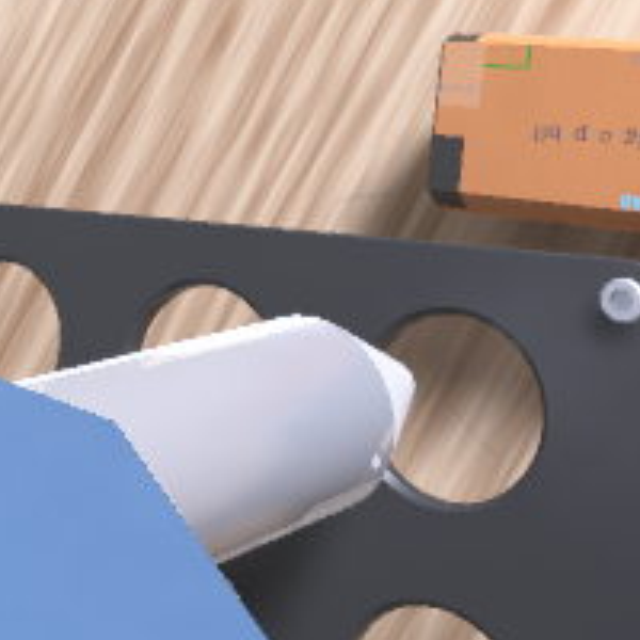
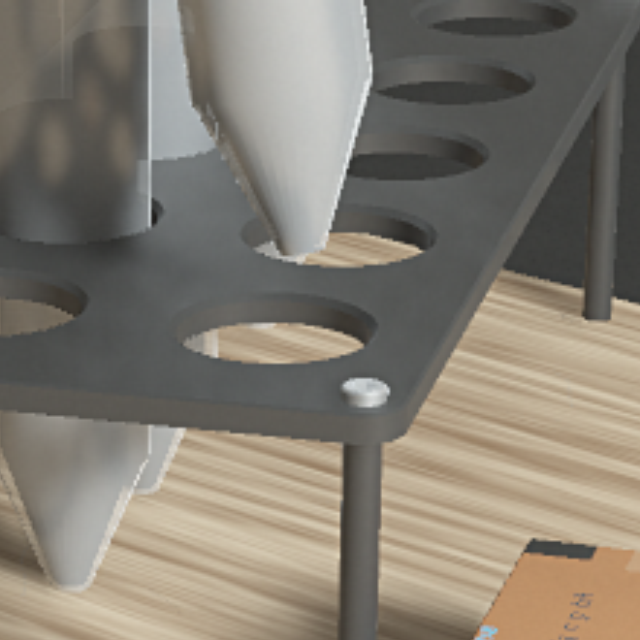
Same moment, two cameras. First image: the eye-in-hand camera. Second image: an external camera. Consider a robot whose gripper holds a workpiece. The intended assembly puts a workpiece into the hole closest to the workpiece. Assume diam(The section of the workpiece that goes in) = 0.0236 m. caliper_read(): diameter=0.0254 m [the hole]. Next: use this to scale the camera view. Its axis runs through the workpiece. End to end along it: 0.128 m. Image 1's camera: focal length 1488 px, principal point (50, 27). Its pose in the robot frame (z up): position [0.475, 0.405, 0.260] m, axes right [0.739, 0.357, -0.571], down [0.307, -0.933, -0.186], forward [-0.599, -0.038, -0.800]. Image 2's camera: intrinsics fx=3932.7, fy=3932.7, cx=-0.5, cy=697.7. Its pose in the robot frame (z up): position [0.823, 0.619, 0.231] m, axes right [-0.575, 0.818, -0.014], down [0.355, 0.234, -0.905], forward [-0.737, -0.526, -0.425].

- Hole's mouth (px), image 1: (447, 407)
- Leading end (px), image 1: (394, 383)
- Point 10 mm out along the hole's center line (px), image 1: (419, 409)
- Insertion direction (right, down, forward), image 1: [0.57, 0.19, 0.80]
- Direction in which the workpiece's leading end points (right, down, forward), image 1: [0.67, 0.01, 0.74]
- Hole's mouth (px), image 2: (273, 326)
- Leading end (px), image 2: (302, 250)
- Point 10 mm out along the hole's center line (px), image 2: (274, 253)
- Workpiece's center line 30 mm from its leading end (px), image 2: (272, 19)
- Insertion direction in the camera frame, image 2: [0.01, 0.91, 0.42]
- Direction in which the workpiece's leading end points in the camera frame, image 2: [0.15, 0.95, 0.27]
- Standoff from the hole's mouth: 9.3 mm
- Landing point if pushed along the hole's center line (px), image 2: (300, 318)
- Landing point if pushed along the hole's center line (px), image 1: (420, 383)

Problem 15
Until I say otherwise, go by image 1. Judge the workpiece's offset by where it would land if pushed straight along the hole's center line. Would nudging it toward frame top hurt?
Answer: Yes

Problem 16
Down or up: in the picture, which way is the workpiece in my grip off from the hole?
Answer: up

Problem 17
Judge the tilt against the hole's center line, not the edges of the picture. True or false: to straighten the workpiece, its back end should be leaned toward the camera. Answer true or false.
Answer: true

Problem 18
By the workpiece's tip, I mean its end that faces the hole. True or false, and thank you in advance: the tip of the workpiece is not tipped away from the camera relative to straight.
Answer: True

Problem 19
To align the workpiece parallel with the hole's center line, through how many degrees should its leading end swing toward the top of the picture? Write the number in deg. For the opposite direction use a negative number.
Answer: -8.7

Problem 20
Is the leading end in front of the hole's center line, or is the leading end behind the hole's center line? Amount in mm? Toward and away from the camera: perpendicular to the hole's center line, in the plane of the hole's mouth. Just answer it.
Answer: Behind, 3.4 mm

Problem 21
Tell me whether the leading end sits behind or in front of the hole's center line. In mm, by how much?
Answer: Behind, 3.4 mm
